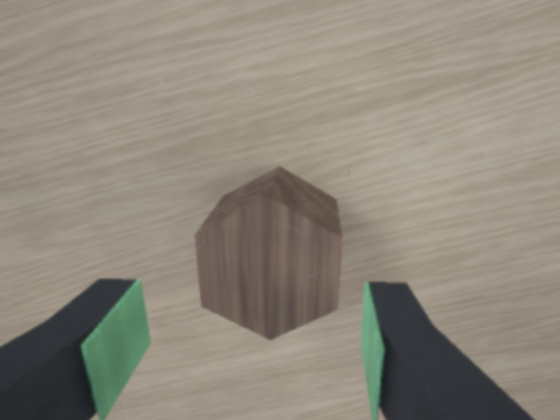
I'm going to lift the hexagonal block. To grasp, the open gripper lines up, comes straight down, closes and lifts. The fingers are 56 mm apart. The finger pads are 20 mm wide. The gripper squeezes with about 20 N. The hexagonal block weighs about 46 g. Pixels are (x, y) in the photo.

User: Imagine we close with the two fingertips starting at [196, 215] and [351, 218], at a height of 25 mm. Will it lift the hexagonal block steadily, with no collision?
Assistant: Yes.
